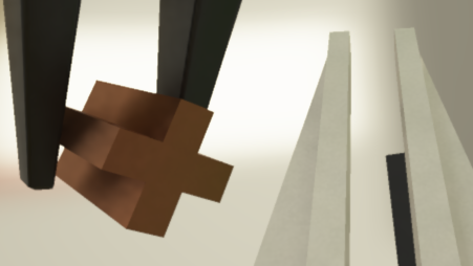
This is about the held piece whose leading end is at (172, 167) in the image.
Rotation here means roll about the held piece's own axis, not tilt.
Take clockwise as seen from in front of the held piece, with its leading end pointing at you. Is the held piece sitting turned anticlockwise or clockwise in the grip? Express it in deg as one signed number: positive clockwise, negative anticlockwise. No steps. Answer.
19
